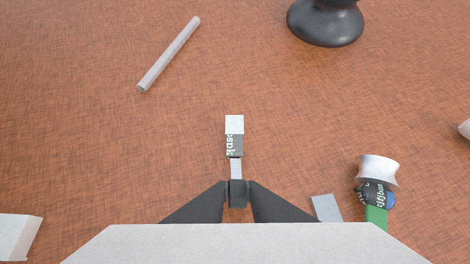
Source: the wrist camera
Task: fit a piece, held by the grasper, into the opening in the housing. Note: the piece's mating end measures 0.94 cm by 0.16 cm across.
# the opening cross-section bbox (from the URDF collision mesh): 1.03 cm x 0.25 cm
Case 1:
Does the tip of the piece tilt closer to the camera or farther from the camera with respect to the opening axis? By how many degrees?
Closer, 1 degree
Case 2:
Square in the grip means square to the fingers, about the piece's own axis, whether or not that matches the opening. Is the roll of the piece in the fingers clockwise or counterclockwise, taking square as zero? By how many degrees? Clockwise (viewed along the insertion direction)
Can't tell exactly from this view: probably between 28 degrees clockwise and 13 degrees counterclockwise. I'd look again from closer, or from another side.
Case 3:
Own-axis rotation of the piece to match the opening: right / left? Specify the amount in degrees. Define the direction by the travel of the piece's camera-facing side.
Can't tell exactly from this view: probably between 38 degrees left and 3 degrees right. I'd look again from closer, or from another side.
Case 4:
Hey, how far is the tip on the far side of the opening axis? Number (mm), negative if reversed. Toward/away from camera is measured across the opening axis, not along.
-6.7
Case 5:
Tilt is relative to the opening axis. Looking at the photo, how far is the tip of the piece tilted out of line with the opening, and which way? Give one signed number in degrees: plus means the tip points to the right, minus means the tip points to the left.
-2°
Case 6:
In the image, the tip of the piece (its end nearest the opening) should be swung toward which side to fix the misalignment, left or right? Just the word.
right
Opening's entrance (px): (234, 157)
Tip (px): (235, 159)
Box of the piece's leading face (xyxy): [230, 158, 240, 159]
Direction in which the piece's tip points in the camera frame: [-0.05, -0.88, 0.48]
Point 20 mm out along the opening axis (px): (234, 180)
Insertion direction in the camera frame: [-0.01, -0.87, 0.49]
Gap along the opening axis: 4.3 mm
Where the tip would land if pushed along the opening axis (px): (235, 154)
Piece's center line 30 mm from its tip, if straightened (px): (235, 195)
